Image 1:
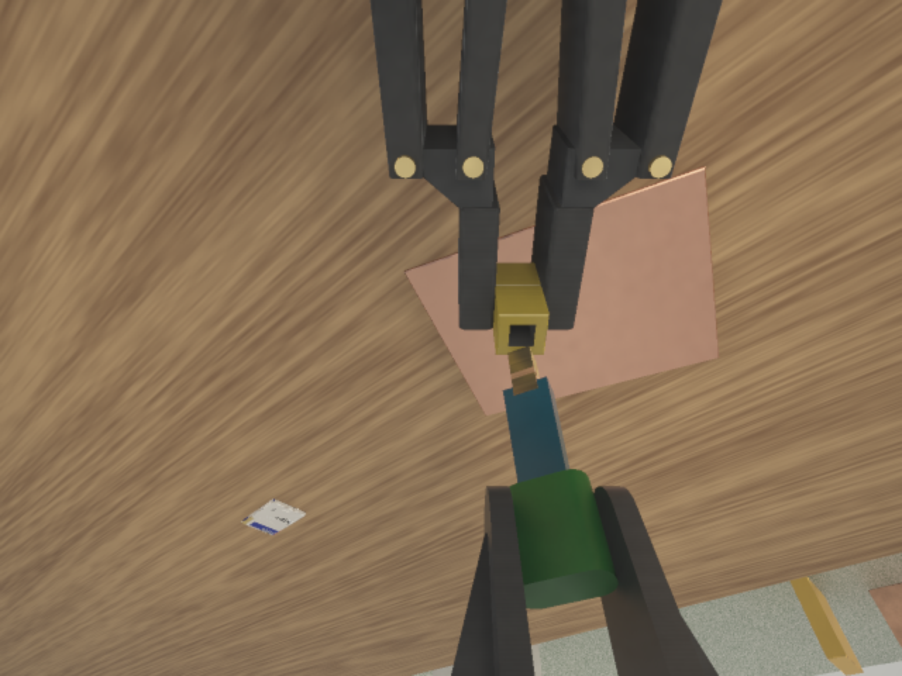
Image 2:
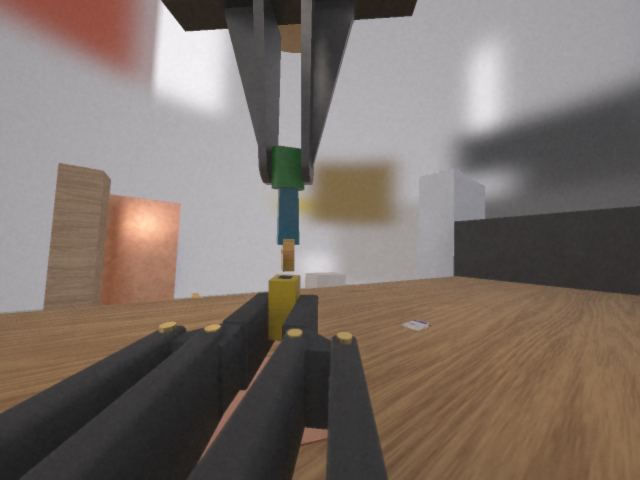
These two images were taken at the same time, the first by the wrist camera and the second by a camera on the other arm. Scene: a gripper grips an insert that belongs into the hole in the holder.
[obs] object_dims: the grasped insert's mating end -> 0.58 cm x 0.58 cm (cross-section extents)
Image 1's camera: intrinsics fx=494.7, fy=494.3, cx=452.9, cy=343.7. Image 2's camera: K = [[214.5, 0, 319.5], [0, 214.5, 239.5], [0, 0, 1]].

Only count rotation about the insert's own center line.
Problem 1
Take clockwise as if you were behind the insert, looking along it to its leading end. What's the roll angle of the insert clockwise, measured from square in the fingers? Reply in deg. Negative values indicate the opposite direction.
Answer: -24
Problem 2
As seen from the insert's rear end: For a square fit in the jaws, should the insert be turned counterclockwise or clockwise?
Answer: clockwise
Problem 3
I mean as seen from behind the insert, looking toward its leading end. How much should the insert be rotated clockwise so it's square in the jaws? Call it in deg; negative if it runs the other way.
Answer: 24
